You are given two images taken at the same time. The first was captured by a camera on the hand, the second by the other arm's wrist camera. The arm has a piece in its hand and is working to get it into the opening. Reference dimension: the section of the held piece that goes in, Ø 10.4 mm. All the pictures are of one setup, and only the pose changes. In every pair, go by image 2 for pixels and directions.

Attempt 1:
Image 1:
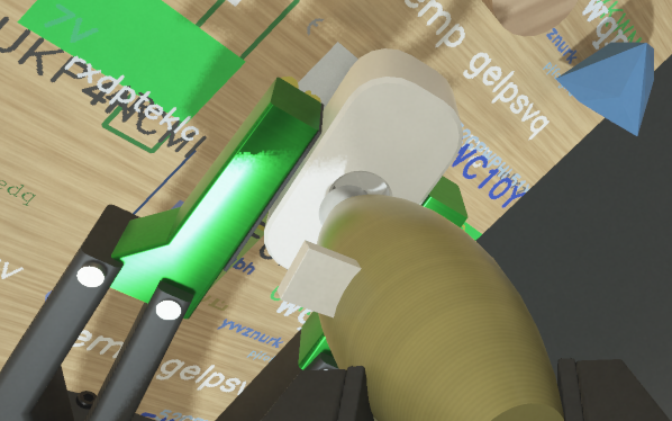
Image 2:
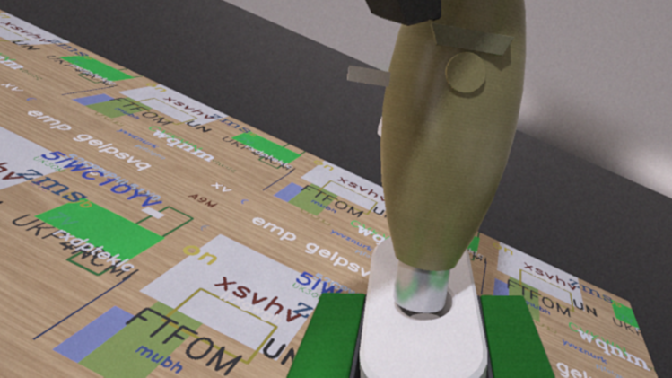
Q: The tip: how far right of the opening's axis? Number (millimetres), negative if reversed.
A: -1.4
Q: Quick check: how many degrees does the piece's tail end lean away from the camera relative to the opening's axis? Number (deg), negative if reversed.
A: 16.5
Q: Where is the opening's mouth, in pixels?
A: (425, 298)
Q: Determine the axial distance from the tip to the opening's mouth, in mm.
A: 1.7

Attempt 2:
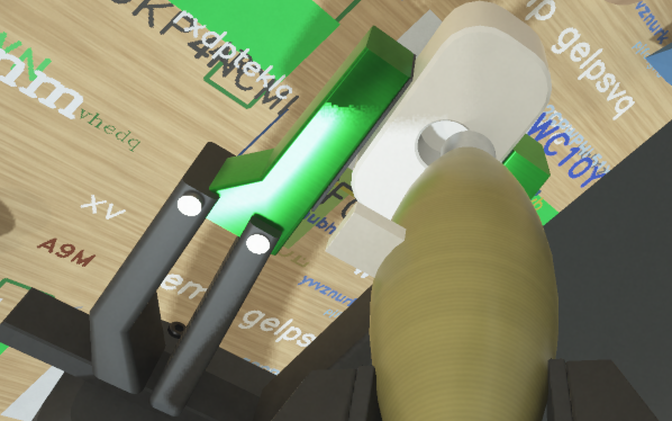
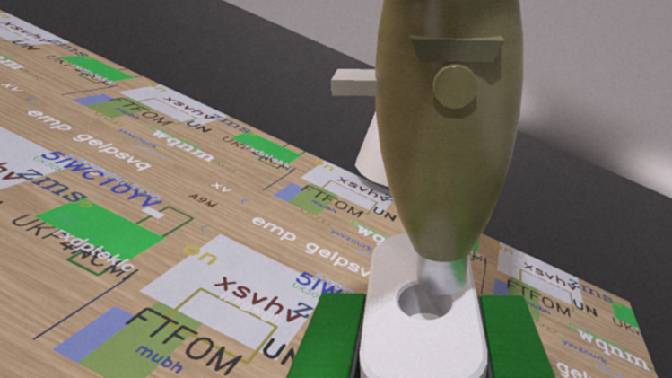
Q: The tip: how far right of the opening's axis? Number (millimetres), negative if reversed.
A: 3.2
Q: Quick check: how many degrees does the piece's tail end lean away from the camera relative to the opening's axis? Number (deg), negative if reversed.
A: 0.0
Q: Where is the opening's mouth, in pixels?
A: (425, 298)
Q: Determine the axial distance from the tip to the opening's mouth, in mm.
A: 2.8

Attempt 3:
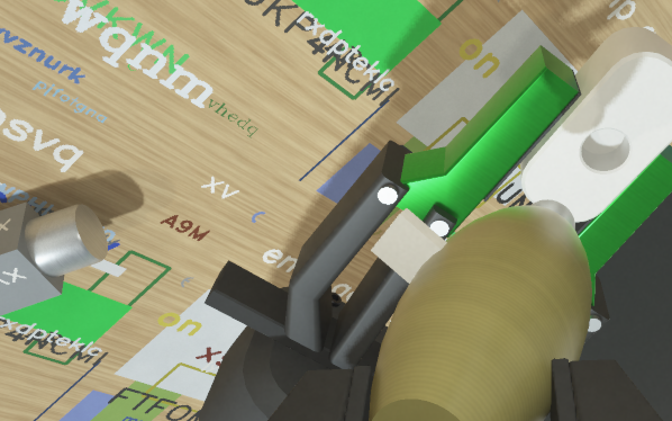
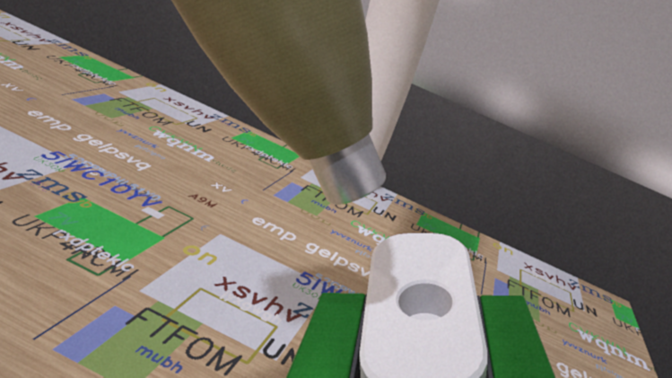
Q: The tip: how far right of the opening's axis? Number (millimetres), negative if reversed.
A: -12.2
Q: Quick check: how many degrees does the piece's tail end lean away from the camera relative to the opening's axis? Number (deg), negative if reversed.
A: 4.7
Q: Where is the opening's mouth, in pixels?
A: (425, 298)
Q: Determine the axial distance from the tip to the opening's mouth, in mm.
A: 29.5

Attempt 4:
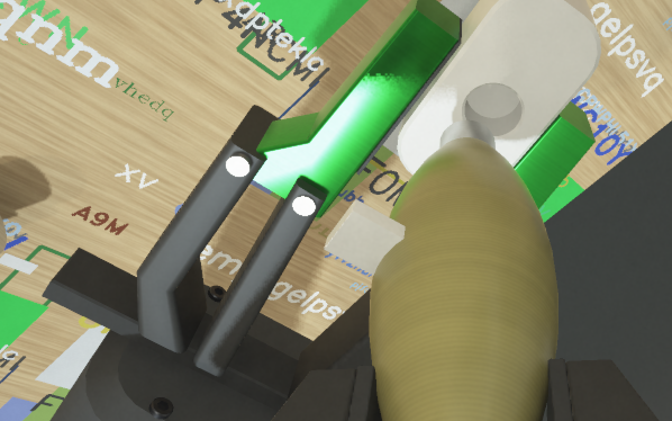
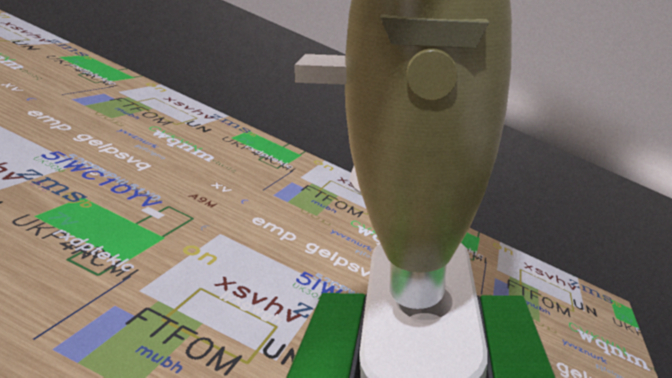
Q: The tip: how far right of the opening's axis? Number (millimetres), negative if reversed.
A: -1.7
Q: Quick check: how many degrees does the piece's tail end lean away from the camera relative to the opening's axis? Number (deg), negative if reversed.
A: 0.2
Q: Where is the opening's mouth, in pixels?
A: (425, 298)
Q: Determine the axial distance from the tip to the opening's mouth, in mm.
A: 6.6

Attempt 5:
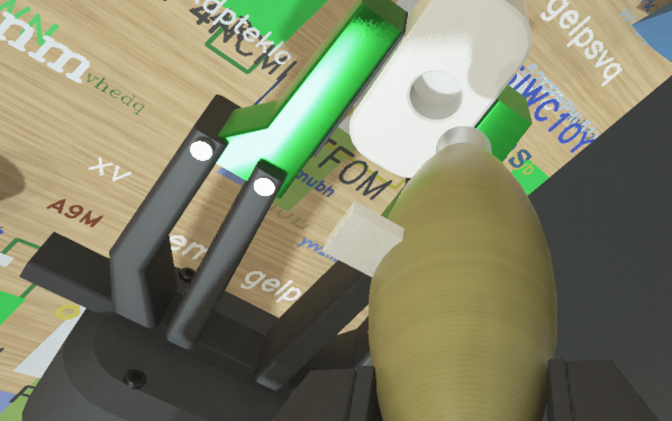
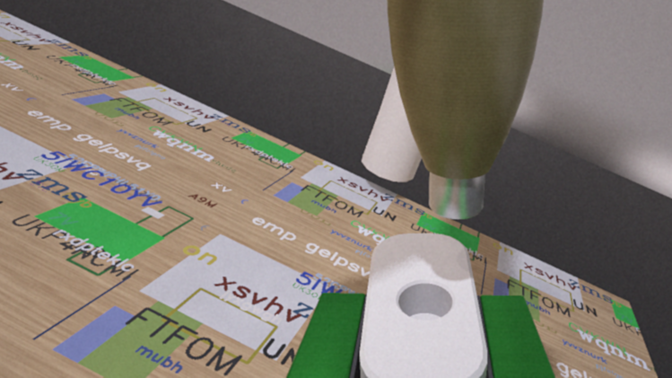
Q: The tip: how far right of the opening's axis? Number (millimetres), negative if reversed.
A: 5.4
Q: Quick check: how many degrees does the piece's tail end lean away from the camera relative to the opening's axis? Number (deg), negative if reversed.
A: 0.9
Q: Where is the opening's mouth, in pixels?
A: (425, 298)
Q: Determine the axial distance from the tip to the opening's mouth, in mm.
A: 20.1
